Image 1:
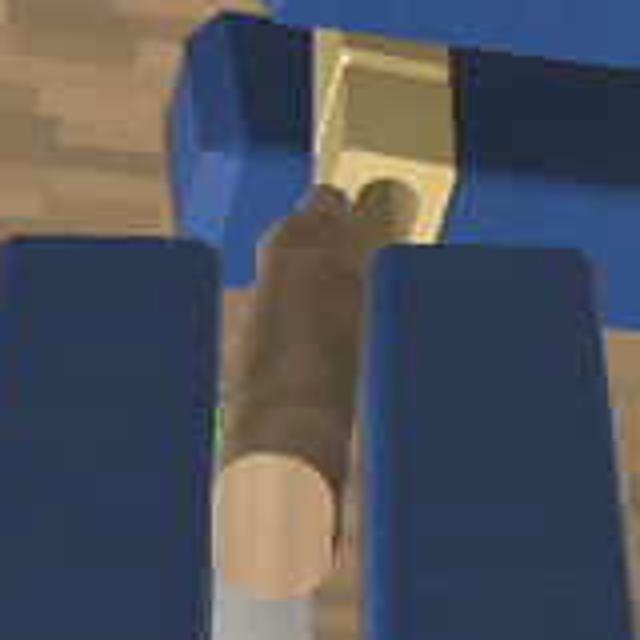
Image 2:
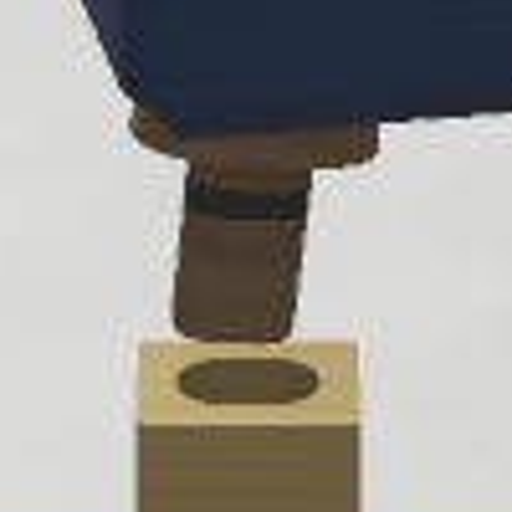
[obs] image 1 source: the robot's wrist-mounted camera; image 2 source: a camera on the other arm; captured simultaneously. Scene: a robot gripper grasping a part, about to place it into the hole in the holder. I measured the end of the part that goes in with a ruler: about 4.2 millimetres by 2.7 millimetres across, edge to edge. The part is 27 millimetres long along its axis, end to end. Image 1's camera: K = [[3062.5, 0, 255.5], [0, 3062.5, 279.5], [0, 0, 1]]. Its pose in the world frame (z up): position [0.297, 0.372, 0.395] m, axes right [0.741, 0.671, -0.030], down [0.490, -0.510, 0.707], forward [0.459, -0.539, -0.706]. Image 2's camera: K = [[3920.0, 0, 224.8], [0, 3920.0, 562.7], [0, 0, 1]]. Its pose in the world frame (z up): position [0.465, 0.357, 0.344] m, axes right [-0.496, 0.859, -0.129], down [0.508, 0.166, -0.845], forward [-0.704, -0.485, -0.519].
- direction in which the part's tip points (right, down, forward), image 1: [0.10, -0.50, 0.86]
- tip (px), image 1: [325, 218]
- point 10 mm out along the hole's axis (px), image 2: [249, 99]
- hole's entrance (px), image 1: [383, 215]
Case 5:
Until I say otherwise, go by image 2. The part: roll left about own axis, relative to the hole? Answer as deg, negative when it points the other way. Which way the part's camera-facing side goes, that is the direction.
-11
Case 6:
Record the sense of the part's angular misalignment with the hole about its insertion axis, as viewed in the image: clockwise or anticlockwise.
anticlockwise
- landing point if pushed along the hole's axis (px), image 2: [231, 340]
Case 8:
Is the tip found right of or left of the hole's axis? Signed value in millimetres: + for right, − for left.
-0.5
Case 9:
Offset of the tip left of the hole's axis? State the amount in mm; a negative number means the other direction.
+0.5
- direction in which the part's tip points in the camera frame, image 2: [-0.11, 0.91, 0.41]
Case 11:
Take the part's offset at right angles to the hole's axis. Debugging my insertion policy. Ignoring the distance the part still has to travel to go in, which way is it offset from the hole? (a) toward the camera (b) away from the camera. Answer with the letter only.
b
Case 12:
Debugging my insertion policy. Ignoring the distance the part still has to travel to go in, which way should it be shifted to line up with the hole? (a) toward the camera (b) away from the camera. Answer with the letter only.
a
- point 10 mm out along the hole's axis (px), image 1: [385, 339]
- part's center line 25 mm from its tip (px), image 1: [277, 496]
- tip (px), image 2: [231, 329]
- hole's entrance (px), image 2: [248, 381]
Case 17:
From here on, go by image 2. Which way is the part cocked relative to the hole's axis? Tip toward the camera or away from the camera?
toward
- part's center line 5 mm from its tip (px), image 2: [247, 187]
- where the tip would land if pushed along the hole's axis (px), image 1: [325, 213]
